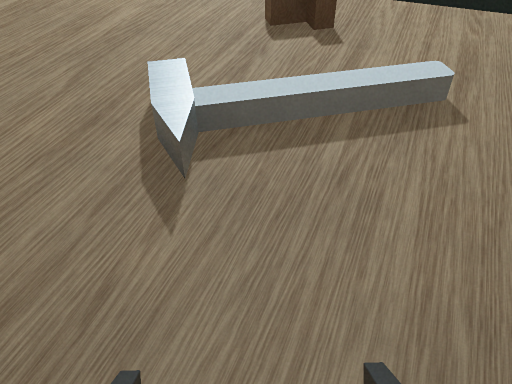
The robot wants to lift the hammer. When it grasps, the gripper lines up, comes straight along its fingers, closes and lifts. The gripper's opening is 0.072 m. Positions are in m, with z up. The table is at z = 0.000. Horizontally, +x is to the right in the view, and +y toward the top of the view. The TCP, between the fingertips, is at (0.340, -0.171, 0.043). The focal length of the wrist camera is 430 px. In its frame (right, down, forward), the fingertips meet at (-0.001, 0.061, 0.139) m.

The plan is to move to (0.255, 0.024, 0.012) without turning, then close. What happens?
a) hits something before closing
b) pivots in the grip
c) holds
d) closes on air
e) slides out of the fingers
a
